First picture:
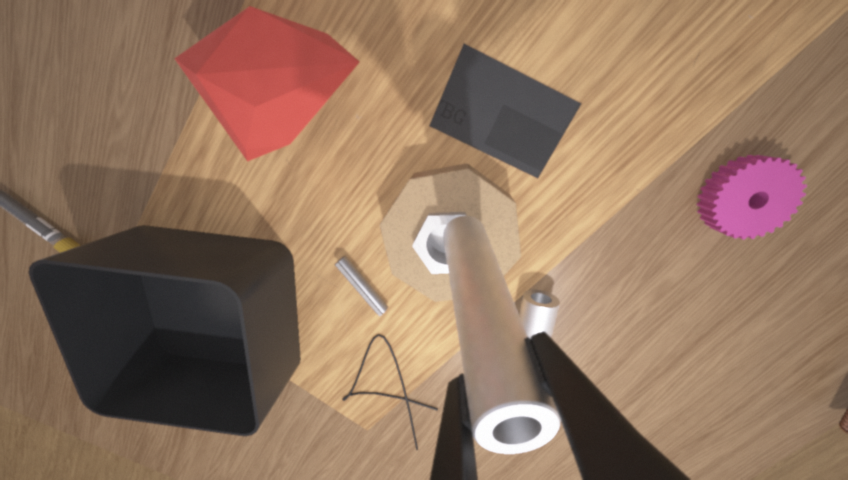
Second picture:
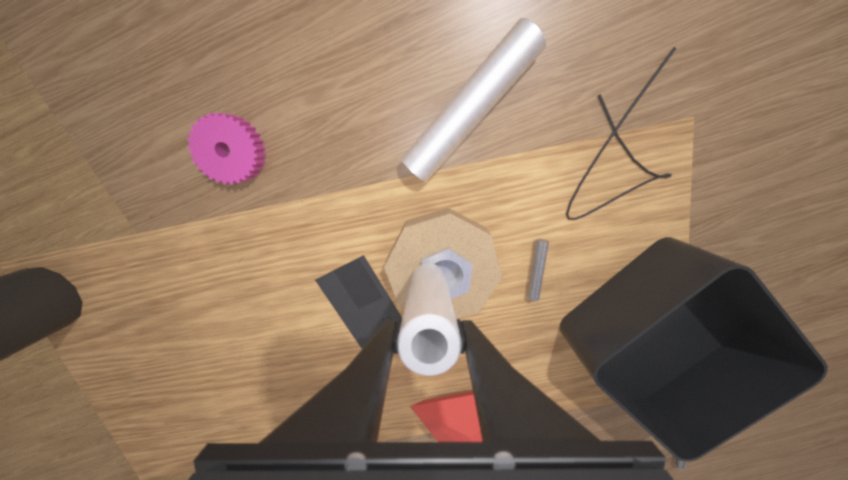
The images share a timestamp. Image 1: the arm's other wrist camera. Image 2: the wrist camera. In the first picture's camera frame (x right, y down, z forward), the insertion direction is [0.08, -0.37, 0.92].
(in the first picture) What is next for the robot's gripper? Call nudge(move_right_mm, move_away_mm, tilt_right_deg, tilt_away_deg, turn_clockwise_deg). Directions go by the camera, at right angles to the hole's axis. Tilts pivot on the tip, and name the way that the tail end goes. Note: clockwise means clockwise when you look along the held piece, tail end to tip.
nudge(-10.7, 9.4, -7, -9, 0)
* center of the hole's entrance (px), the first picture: (447, 245)
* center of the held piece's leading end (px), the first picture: (463, 234)
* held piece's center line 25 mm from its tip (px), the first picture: (469, 254)
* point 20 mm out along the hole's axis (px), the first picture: (446, 256)
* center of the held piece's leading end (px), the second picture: (428, 279)
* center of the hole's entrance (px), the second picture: (445, 276)
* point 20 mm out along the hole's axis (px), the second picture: (446, 286)
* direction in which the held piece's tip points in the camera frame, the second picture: [-0.01, -0.13, 0.99]
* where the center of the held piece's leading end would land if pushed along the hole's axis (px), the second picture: (428, 277)
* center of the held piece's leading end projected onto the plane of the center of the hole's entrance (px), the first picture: (463, 232)
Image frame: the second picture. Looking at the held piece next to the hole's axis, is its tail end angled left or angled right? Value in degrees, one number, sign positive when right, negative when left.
+1
